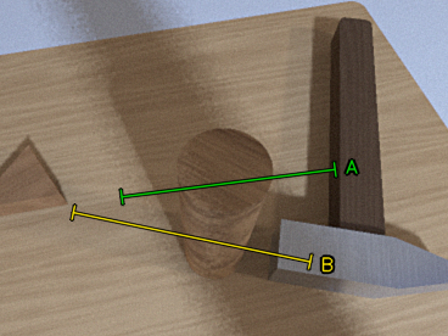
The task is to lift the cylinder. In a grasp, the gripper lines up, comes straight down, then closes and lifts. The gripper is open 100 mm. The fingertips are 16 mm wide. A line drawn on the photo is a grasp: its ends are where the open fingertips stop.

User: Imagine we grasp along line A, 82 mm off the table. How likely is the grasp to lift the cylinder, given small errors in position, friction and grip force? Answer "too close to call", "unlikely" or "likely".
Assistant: likely
